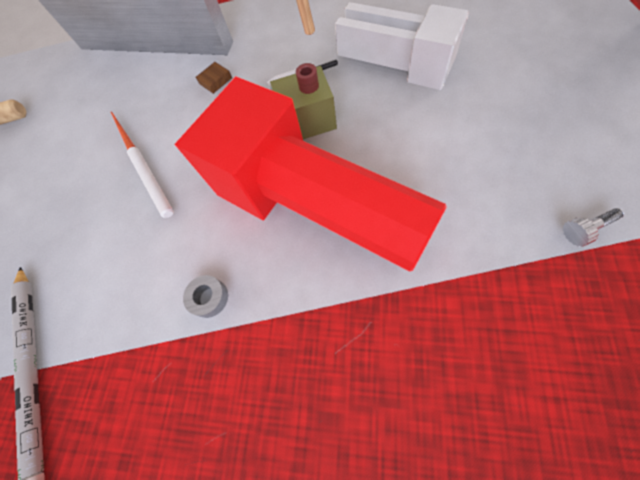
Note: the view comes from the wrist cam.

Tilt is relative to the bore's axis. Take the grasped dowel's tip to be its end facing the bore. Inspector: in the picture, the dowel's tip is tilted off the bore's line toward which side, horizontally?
Right
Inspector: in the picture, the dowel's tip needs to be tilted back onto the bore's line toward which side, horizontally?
Left
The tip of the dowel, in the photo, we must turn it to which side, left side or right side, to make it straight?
left
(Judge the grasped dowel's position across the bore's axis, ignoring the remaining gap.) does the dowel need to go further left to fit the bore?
yes
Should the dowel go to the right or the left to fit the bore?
It should go to the left.
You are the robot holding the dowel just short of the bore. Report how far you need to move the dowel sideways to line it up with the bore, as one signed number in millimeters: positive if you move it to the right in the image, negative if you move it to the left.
-6 mm
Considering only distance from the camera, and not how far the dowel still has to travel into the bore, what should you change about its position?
Move it farther from the camera
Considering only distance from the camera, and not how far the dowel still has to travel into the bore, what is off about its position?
It is too close to the camera
